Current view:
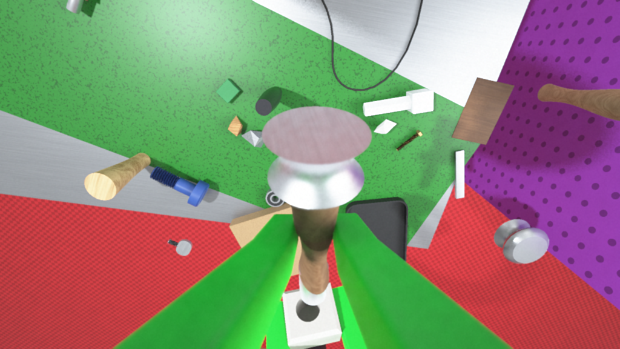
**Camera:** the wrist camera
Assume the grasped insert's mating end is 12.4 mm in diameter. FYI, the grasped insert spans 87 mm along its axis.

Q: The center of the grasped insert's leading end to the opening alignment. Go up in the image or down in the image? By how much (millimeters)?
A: 1.6 mm down

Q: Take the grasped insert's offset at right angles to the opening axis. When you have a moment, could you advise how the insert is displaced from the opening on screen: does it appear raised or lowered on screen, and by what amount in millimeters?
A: Raised, 1.6 mm

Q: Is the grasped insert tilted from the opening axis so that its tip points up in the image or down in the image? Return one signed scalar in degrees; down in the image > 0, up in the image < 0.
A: 9

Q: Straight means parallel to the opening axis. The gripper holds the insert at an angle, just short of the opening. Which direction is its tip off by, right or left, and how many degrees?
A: Left, 2 degrees

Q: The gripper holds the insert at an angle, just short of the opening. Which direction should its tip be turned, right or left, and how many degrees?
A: Right, 2 degrees

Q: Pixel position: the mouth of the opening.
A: (307, 308)

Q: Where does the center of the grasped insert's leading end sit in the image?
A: (313, 292)

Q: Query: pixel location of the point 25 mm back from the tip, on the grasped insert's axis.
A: (313, 262)

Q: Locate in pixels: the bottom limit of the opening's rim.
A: (307, 322)

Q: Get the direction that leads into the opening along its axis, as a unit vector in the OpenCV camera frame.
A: [0.03, 0.65, 0.76]

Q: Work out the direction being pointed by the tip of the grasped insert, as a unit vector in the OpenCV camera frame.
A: [0.00, 0.76, 0.64]

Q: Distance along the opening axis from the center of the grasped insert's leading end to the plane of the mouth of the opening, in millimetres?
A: Unclear from nearly end-on: about 11 to 28 mm. A side view would help.

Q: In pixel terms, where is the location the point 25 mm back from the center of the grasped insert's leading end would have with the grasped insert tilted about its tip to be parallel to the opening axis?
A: (311, 272)

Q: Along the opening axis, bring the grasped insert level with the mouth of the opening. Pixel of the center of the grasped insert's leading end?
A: (314, 305)

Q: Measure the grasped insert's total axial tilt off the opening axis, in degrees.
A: 10
